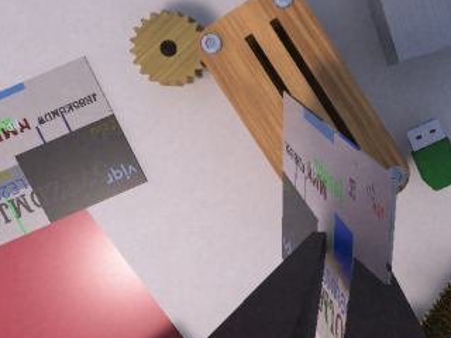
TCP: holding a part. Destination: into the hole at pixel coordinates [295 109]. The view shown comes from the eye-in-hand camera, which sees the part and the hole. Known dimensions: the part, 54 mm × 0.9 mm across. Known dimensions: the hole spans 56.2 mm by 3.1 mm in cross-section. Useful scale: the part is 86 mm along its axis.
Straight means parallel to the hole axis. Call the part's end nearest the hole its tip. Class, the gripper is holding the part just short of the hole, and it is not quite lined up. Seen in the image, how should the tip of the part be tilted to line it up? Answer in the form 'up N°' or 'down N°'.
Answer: down 12.6°

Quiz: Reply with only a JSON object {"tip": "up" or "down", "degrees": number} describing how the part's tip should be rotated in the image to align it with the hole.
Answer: {"tip": "down", "degrees": 12.6}

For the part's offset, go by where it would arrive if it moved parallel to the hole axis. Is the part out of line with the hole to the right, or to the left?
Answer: left

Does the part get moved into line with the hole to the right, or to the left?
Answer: right

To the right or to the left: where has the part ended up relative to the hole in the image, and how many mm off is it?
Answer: To the left, 3.0 mm

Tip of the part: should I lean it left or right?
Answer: Right.

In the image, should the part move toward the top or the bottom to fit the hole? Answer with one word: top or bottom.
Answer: top

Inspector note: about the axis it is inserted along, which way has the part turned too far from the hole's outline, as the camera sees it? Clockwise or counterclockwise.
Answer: clockwise

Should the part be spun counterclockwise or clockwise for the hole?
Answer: Counterclockwise

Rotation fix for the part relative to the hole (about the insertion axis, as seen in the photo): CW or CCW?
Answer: CCW
